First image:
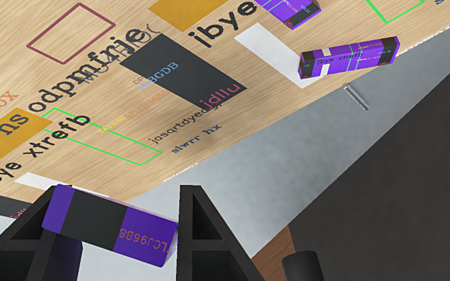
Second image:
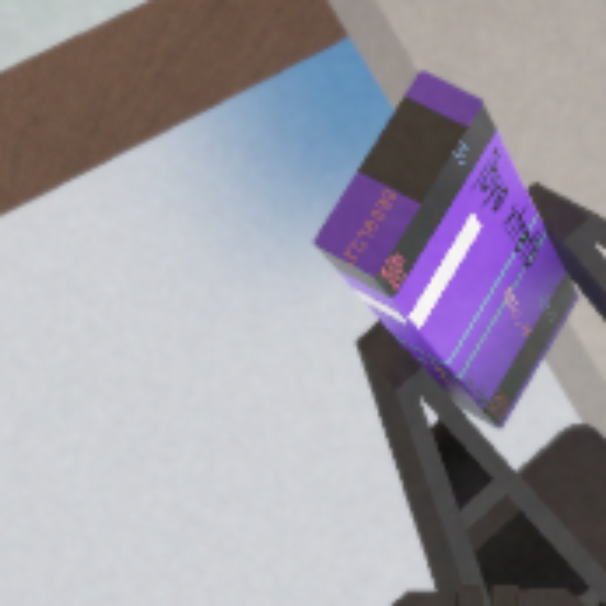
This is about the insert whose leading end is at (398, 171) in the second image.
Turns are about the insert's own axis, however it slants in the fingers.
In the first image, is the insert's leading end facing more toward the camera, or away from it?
away
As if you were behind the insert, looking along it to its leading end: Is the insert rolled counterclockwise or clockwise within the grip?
clockwise
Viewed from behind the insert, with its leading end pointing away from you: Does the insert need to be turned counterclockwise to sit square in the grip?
yes
